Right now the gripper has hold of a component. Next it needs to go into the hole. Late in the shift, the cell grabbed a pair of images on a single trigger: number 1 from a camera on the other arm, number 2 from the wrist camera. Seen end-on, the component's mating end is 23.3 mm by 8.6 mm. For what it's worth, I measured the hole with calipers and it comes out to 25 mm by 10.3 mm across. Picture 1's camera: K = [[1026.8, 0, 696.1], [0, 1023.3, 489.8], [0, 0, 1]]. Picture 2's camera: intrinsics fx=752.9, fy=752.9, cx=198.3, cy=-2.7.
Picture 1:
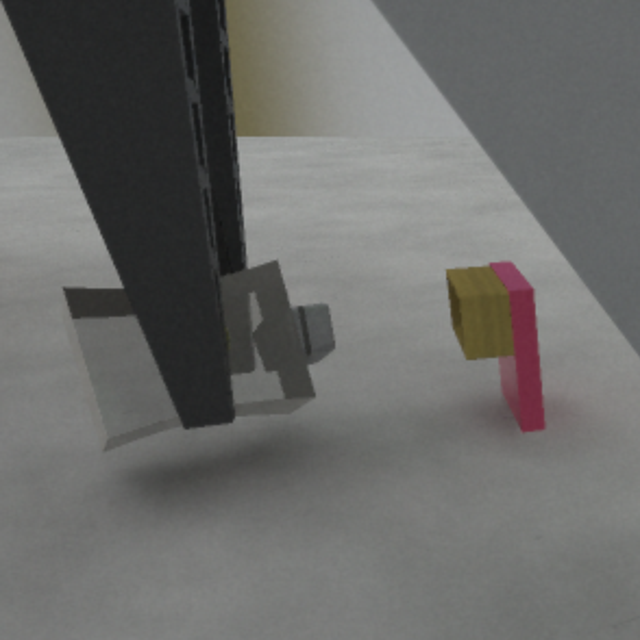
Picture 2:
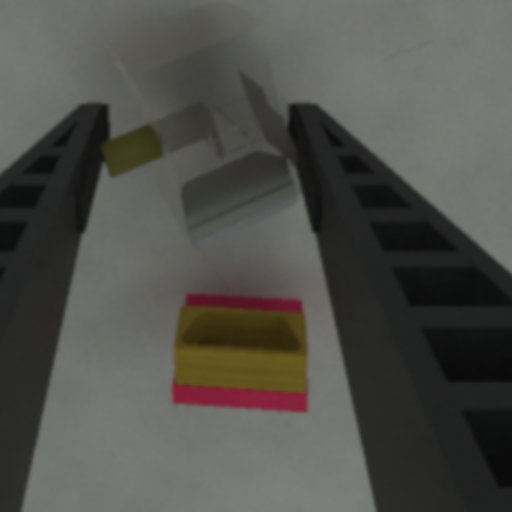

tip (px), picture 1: [321, 335]
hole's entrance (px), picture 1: [455, 312]
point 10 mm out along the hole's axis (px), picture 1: [404, 317]
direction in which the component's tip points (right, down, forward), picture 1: [0.82, -0.25, 0.52]
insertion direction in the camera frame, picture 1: [0.95, -0.14, 0.28]
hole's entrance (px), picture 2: [241, 330]
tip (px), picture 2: [241, 217]
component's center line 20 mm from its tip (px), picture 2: [213, 131]
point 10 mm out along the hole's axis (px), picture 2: [242, 290]
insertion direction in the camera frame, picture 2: [0.00, 0.96, 0.29]
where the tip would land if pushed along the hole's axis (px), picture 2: [239, 323]
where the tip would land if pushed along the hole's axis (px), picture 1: [457, 322]
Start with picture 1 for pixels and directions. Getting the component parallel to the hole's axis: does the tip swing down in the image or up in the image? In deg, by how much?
4° down
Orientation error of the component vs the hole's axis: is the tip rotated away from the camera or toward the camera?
away
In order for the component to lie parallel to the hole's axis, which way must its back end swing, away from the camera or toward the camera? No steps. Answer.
away
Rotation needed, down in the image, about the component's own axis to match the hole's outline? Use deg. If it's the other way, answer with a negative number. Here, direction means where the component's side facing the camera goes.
23
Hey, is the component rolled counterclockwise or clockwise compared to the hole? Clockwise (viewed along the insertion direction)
counterclockwise
